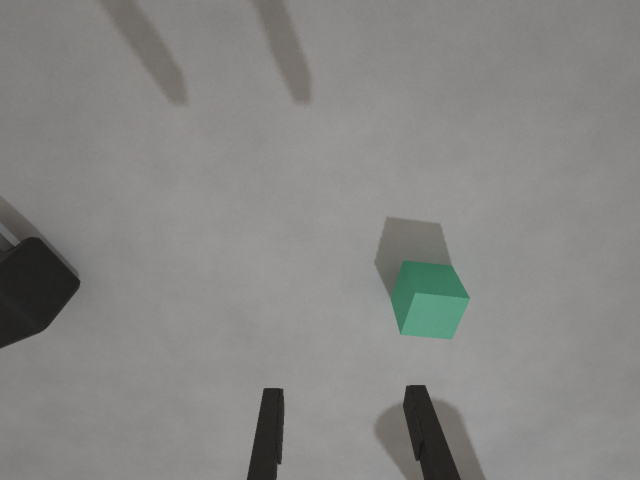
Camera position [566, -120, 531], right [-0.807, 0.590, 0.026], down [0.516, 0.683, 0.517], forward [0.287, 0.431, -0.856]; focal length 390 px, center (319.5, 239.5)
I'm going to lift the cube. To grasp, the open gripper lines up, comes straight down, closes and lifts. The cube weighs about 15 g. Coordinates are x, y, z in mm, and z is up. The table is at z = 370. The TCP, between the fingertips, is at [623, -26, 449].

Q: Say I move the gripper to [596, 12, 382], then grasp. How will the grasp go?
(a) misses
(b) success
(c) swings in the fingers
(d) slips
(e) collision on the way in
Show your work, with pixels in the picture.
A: Open fingertips: [382, 296] and [460, 295]
Their height above the table: 12 mm
Way in: clear.
The fingers overlap it by 14 mm from their tips.
Width at the pads: 26 mm
Once gripped, the pads press on it about 5° from head-on.
Weight: about 15 g
Center of mass: [427, 299], 1 mm horizontally from the middle of where it's gripped
The pads can hold that.
Answer: b
